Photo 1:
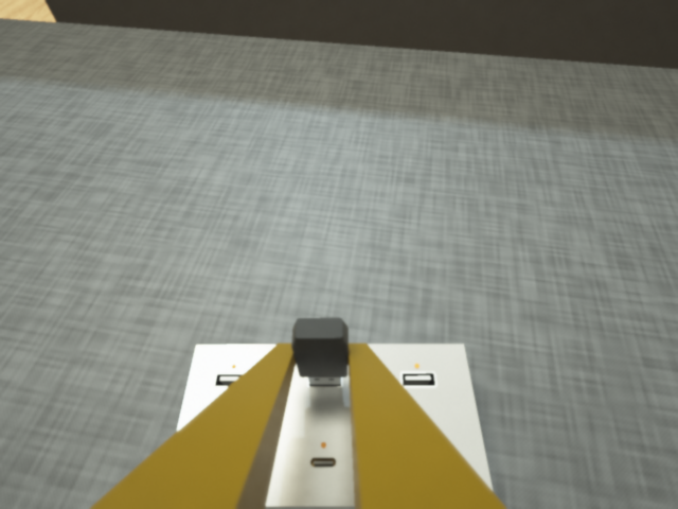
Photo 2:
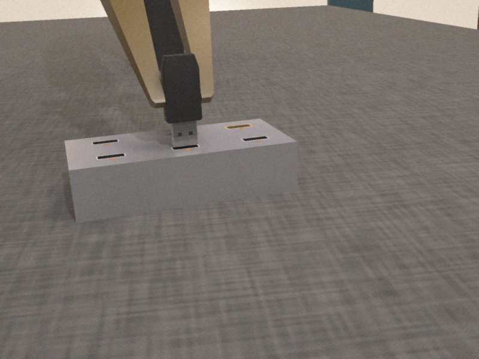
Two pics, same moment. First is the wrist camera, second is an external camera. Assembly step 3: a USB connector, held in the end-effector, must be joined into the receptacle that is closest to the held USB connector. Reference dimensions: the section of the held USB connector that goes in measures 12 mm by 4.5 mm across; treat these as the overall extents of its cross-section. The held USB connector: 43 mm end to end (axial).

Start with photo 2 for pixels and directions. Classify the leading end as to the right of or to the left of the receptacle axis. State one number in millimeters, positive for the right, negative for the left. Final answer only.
0.0
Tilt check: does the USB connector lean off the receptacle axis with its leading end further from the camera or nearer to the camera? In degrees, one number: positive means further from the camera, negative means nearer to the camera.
0.0
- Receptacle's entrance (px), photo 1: (325, 379)
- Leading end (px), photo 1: (324, 378)
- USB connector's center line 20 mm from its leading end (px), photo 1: (322, 358)
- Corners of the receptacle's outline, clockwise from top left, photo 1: (309, 373), (341, 373), (341, 386), (308, 386)
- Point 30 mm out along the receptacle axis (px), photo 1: (321, 347)
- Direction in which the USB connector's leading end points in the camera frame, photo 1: [0.01, 0.60, 0.80]
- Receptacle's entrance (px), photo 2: (185, 147)
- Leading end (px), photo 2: (185, 144)
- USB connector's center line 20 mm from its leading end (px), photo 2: (182, 103)
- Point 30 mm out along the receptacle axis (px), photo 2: (180, 86)
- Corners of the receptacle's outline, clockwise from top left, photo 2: (171, 147), (196, 144), (199, 146), (173, 150)
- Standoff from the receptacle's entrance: 1.5 mm
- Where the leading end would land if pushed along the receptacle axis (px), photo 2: (185, 147)
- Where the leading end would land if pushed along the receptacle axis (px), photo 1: (325, 379)
